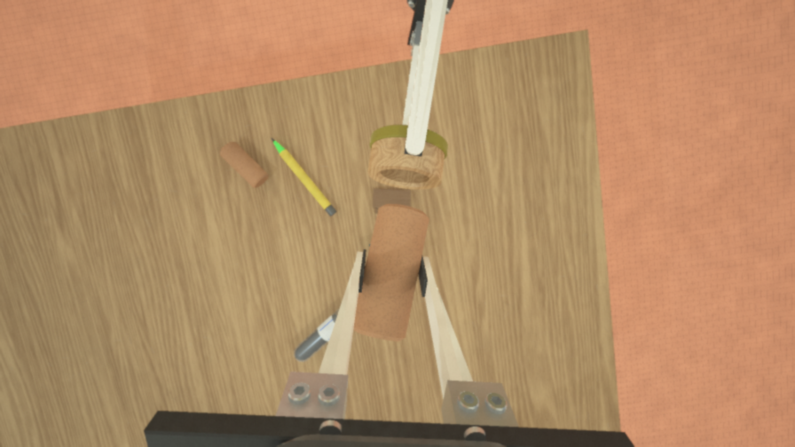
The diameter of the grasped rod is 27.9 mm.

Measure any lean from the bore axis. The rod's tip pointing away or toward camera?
away

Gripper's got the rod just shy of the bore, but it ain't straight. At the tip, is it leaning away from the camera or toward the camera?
Away

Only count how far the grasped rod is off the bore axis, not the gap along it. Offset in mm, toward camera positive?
19.1 mm

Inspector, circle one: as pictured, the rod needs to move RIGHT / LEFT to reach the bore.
Left

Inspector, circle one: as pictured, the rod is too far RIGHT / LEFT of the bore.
Right

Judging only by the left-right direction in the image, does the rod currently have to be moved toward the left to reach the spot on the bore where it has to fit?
Yes

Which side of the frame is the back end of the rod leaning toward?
Left

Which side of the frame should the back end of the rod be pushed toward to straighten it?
Right
